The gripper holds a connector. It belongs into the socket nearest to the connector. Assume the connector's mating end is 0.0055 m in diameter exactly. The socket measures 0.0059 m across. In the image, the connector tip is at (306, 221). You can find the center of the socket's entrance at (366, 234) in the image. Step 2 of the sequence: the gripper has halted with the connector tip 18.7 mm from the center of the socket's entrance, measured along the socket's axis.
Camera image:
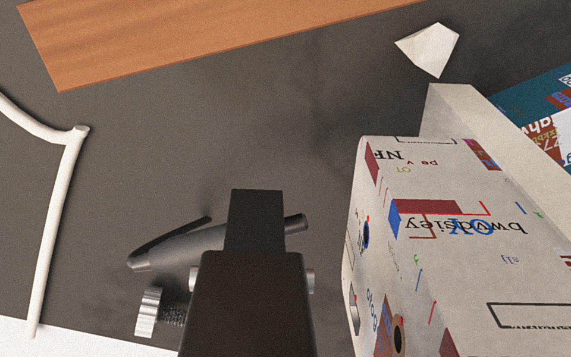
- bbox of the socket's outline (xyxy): [364, 224, 368, 244]
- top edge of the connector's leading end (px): (305, 214)
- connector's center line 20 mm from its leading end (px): (240, 238)
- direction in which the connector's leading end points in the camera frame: [0.96, -0.25, -0.08]
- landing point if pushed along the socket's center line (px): (370, 222)
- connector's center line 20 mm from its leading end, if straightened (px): (237, 219)

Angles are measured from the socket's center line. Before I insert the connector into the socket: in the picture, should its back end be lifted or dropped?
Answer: Lifted

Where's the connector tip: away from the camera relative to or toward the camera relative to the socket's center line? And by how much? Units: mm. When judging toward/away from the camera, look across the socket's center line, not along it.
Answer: toward, 6.0 mm

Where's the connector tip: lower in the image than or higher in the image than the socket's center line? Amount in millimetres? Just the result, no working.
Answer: higher, 3.5 mm

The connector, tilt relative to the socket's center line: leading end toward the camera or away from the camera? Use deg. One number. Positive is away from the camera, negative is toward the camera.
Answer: -10

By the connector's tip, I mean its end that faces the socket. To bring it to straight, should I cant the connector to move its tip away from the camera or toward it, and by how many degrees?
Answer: Tip away from the camera, 10°
